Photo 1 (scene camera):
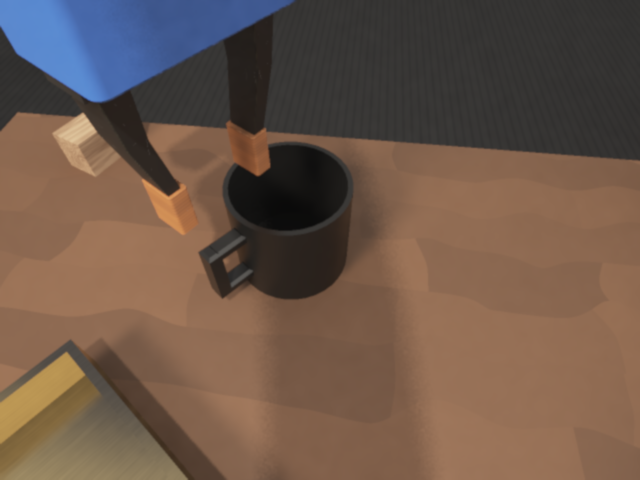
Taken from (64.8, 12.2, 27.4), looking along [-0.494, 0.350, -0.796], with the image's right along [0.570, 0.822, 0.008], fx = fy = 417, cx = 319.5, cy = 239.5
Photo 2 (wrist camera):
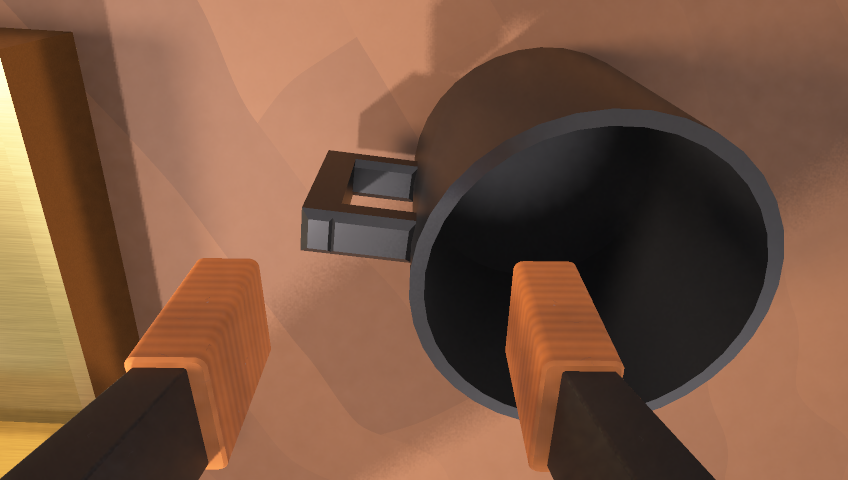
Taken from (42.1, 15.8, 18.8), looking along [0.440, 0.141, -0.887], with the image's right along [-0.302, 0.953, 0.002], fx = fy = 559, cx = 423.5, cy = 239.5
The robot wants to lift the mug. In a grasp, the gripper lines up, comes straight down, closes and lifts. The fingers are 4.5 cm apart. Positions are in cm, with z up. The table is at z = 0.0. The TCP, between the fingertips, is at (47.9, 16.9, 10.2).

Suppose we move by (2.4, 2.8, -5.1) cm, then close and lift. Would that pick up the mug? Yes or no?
Yes

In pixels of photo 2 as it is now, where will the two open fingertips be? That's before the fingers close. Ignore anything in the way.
(390, 297) and (544, 299)

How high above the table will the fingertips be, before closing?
5.1 cm
